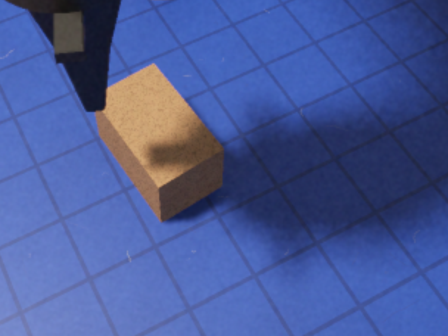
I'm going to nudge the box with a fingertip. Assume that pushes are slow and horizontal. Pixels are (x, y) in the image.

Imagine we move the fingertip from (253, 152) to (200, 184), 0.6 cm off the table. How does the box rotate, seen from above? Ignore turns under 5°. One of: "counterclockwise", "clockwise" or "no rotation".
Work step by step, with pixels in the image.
In the image, it goes mostly left.
The center of mass is at (157, 141). Projected to the push's height, it's at (158, 154).
The push's line passes below the center of mass.
Pushing left, below the center of mass, turns it clockwise.
Answer: clockwise
